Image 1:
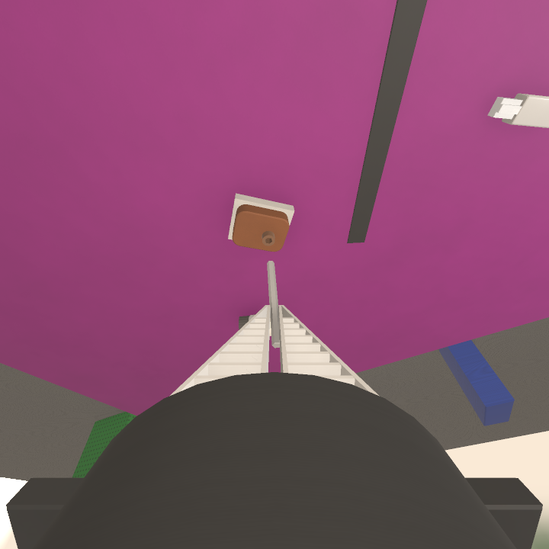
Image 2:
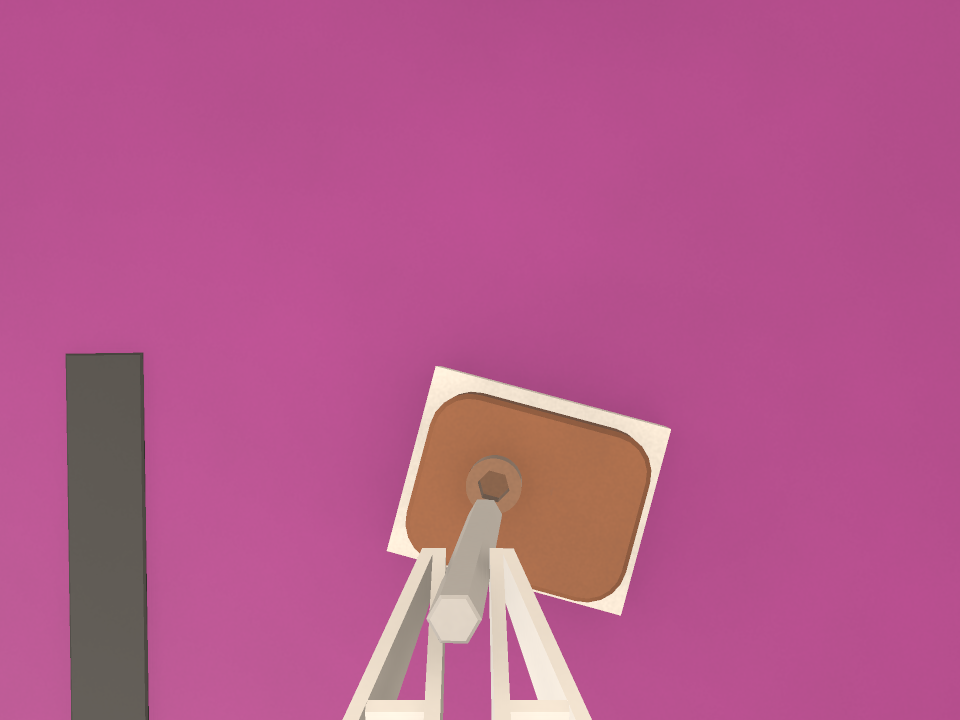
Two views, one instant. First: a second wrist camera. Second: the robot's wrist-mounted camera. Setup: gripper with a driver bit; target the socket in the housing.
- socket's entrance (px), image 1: [268, 240]
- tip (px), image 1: [270, 262]
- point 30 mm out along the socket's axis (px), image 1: [270, 262]
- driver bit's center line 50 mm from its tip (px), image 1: [274, 313]
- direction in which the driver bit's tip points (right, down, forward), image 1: [-0.06, -0.67, 0.74]
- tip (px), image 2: [485, 513]
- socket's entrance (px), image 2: [493, 486]
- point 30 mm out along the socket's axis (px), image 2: [487, 507]
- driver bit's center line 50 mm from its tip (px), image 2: [467, 574]
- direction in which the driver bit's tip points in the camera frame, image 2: [0.05, -0.01, 1.00]
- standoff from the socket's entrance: 31.1 mm
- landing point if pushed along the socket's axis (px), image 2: [492, 490]
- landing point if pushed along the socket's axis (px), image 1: [268, 239]
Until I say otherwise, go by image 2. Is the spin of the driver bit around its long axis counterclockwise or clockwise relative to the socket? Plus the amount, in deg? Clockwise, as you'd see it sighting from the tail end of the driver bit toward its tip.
counterclockwise, 15°
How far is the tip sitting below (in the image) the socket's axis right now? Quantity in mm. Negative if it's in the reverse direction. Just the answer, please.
+0.9
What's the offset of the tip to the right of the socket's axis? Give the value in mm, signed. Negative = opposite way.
-0.3
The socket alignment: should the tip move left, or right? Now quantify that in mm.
right, 0.3 mm
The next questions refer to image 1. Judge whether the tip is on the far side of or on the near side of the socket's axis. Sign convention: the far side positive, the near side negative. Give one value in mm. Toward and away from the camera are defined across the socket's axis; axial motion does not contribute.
-0.9
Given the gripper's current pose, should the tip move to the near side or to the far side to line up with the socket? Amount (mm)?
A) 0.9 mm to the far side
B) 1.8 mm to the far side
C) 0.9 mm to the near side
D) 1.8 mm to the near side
A
